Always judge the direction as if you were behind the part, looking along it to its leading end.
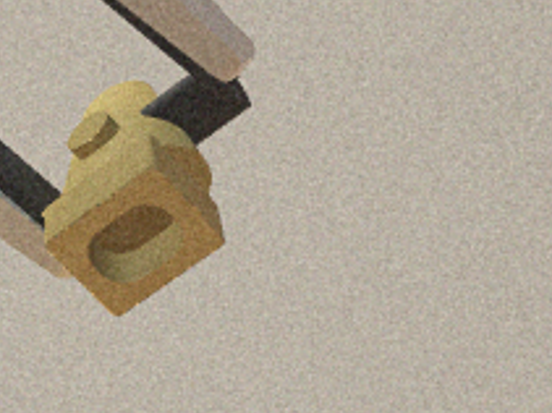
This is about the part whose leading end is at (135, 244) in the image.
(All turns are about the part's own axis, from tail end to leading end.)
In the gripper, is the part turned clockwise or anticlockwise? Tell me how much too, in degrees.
16.1 degrees anticlockwise

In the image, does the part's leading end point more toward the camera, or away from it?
toward
